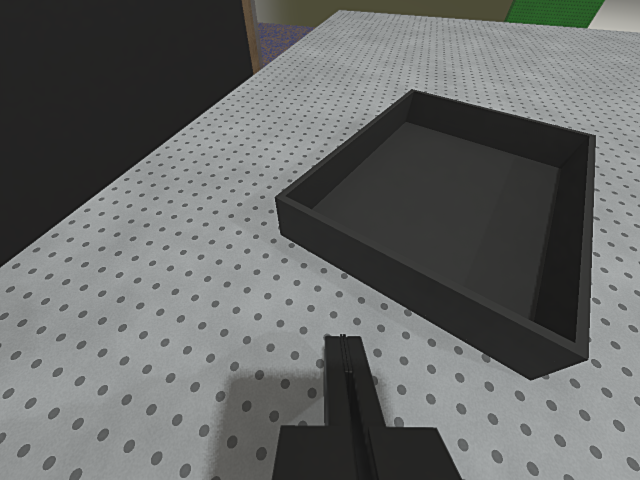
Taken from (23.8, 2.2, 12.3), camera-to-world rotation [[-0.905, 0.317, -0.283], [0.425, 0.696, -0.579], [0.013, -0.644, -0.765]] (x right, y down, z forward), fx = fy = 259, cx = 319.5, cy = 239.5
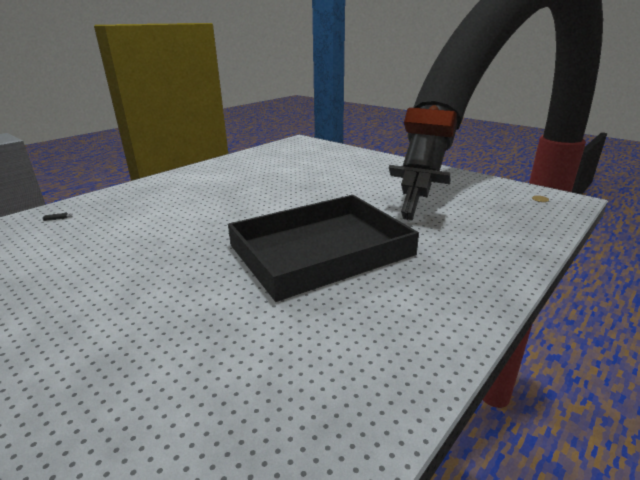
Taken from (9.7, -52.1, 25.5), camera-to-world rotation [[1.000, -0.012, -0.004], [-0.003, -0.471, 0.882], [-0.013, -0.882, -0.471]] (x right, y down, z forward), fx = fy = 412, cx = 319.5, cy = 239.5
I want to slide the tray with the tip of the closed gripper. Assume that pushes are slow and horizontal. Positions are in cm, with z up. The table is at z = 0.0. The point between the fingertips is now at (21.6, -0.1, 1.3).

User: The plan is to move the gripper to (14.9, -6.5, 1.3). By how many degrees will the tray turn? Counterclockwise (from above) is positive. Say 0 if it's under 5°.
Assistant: -10
